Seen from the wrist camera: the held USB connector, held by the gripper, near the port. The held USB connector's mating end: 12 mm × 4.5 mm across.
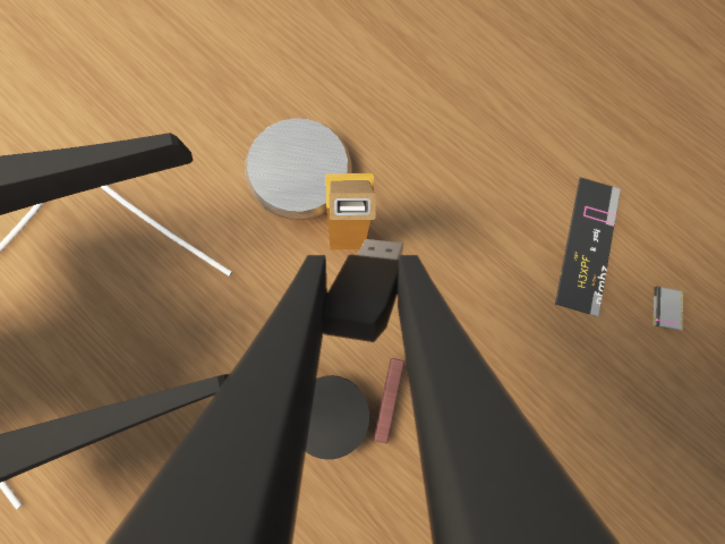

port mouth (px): (352, 206)
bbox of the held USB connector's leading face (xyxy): [365, 238, 403, 255]
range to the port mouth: 17.2 cm
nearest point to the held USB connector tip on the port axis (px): (357, 234)
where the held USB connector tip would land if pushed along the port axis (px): (373, 216)
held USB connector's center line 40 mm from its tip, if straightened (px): (402, 300)

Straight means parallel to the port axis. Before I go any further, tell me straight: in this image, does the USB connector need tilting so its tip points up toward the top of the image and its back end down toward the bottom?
No

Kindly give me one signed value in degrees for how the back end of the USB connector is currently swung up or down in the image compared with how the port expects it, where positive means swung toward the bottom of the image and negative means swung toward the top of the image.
+12°

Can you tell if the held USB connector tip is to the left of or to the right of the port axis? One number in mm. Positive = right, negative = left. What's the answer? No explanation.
8.3

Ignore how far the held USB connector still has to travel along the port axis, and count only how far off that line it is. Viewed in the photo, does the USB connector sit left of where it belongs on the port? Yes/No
No

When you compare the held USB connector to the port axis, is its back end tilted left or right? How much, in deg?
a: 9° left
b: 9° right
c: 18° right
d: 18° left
d

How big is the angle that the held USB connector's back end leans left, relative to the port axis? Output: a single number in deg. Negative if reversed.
18

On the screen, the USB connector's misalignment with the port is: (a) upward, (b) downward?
(b) downward

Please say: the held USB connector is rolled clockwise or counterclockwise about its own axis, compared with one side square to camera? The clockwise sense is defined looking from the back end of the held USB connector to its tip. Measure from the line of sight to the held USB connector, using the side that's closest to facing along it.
counterclockwise
